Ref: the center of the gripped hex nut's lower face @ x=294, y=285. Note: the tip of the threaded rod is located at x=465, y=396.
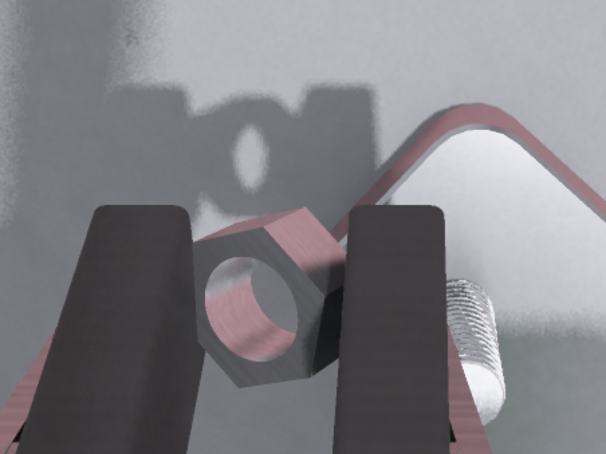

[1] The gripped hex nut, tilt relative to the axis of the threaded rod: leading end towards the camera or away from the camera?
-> Away
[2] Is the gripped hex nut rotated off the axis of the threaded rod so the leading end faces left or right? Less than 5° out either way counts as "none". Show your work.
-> Leading end at x=294, y=285
10 mm back along its center line: x=228, y=322
If it were straight, that would be at x=283, y=333
The difference has a component of 57.0 px left
At about 12.73 px/mm, that's 57.0 / 12.73 = 4.5 mm
Its rear end leans asin(4.5 / 10) = 27° that way, so its leading end points right
Answer: Right
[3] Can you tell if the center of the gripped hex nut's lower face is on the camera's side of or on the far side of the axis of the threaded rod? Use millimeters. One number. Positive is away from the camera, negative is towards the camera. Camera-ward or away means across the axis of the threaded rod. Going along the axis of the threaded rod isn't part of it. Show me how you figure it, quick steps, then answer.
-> Leading end at x=294, y=285, threaded rod at x=465, y=396
Gap along the axis ≈ 10.8 mm
Pushed straight on, it lands at x=304, y=241
Its miss has a component of 149.2 px towards the camera
Scale that way ≈ 9.52 px/mm
Offset = 149.2 / 9.52 = 15.7 mm
Answer: -15.7
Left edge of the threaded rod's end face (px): x=426, y=395
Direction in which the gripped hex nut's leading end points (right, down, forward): [0.44, -0.28, 0.85]
